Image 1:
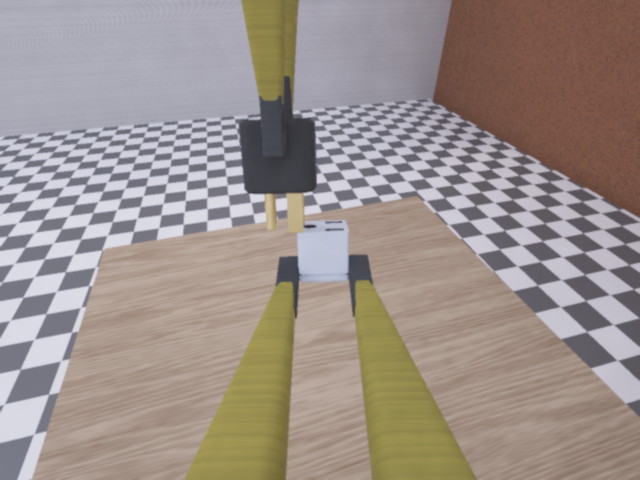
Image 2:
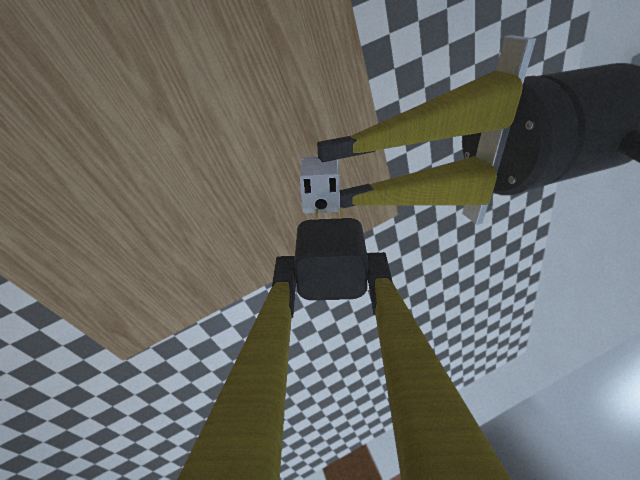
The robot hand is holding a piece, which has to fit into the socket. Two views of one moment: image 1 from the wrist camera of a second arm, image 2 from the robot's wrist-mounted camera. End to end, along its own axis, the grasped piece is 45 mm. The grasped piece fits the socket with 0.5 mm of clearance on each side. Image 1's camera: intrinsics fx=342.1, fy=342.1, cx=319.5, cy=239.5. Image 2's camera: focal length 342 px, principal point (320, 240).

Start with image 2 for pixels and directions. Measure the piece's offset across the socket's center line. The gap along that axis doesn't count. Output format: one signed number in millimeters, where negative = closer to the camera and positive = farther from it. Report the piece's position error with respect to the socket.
16.3
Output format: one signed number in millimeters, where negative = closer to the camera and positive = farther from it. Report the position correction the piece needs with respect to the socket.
-16.3
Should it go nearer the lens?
Yes
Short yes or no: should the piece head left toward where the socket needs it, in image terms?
Yes
